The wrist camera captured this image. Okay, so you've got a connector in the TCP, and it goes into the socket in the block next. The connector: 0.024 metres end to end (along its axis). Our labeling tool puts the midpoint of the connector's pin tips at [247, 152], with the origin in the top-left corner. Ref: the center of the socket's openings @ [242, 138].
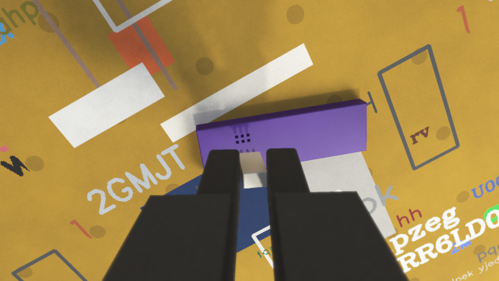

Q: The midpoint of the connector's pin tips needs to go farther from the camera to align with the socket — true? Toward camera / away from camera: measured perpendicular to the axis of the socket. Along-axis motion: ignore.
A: No

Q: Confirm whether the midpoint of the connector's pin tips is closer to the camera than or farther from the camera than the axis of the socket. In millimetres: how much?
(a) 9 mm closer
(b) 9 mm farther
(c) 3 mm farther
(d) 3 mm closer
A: c
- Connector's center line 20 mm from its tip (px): [253, 174]
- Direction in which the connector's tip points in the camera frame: [-0.12, -0.36, 0.92]
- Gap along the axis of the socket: 10 mm
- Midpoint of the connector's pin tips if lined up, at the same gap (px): [245, 146]
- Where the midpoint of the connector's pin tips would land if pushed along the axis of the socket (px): [244, 144]
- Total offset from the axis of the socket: 3 mm
